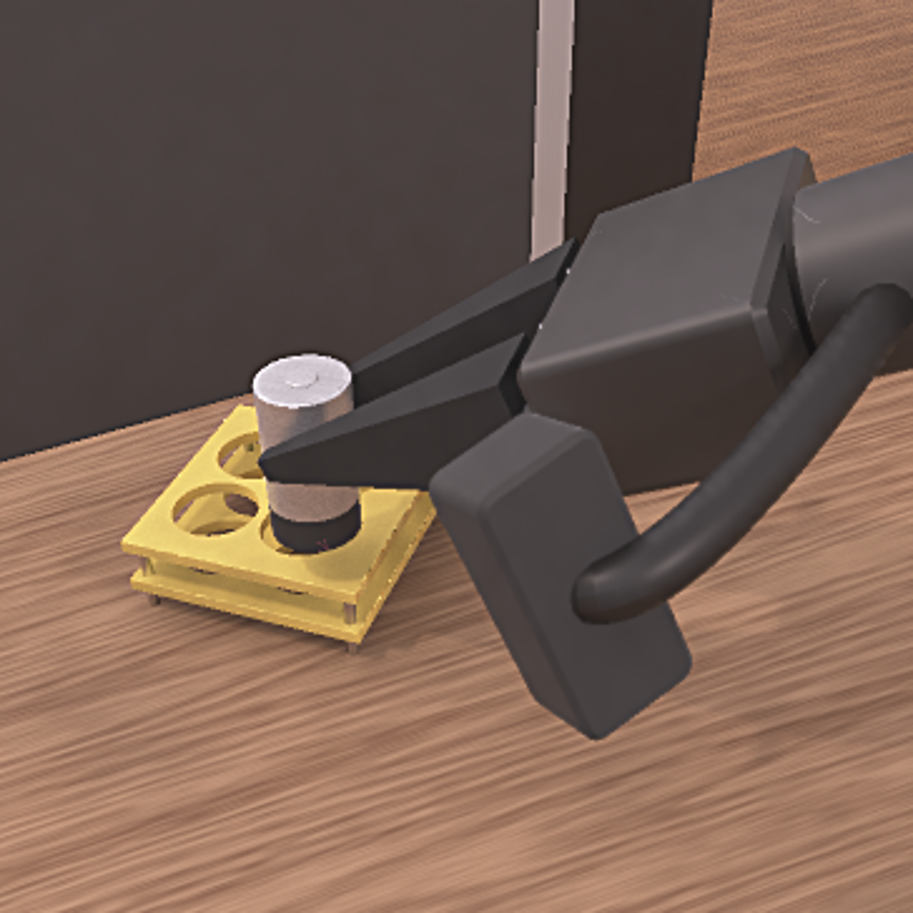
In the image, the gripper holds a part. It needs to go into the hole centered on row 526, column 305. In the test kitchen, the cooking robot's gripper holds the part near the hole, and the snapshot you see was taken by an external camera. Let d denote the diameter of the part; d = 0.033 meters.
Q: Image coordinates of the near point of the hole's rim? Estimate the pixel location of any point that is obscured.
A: (308, 555)

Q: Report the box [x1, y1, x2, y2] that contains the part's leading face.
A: [272, 498, 361, 553]

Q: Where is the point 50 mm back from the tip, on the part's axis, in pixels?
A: (304, 407)

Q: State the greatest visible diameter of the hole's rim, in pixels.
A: 92 px

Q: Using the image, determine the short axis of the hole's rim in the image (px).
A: 55 px

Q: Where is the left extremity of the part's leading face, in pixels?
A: (272, 530)

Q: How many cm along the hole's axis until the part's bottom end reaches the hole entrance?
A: 1.66 cm

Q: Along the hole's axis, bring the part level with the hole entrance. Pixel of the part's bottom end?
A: (320, 560)

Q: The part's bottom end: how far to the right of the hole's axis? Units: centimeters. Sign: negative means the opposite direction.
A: 0.44

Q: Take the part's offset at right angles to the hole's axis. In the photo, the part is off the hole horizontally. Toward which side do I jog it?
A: The left side

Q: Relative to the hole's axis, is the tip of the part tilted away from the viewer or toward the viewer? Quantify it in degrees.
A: toward, 0.3°

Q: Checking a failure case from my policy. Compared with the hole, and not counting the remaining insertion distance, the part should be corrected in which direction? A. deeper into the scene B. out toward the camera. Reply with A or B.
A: A

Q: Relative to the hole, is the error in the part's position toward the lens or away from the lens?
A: Toward the lens

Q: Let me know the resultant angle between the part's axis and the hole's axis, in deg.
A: 0.3°
